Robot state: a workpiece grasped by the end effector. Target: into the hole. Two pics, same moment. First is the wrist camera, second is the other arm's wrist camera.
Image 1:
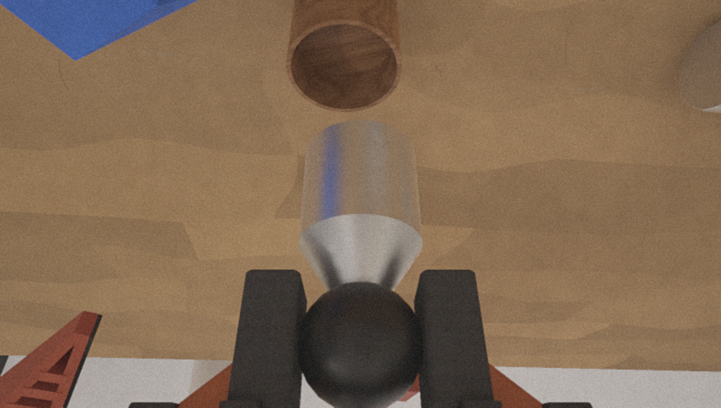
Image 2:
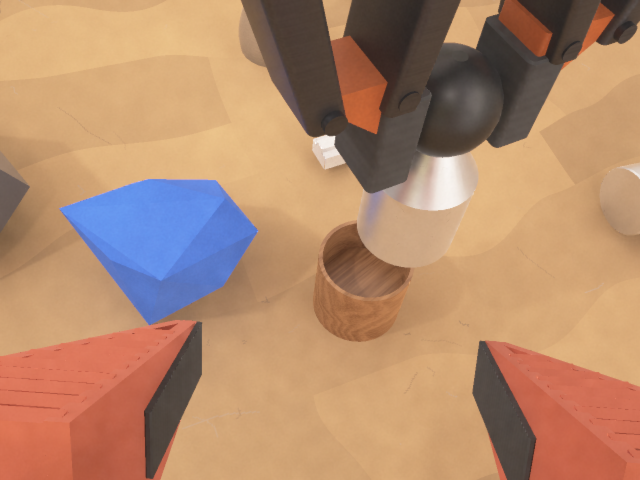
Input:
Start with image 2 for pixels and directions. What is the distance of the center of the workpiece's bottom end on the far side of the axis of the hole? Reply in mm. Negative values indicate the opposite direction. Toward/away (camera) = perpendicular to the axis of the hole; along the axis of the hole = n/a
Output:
-2.3

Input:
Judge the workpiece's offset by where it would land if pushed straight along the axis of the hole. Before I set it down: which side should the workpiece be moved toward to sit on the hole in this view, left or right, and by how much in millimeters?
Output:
Left, 8.1 millimeters

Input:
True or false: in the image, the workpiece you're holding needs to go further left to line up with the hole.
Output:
True

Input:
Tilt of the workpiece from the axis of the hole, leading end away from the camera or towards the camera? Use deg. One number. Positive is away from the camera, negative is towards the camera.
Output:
0.0

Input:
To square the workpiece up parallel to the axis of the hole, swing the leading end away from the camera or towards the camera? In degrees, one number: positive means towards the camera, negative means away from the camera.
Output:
0.0
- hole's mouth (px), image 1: (344, 70)
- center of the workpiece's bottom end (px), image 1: (360, 156)
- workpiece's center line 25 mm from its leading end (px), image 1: (360, 244)
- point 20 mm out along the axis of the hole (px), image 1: (342, 125)
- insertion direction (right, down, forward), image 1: [0.00, -0.83, 0.56]
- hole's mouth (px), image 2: (366, 258)
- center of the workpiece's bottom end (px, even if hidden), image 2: (404, 227)
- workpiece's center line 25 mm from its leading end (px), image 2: (423, 168)
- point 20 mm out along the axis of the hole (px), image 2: (376, 221)
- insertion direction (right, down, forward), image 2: [-0.07, 0.57, 0.82]
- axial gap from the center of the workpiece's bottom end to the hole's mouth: 23.6 mm
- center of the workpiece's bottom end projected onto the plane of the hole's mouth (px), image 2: (390, 271)
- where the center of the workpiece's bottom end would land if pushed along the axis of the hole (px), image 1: (360, 91)

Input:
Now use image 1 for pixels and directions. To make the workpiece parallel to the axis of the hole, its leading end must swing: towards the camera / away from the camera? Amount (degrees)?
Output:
0.0°
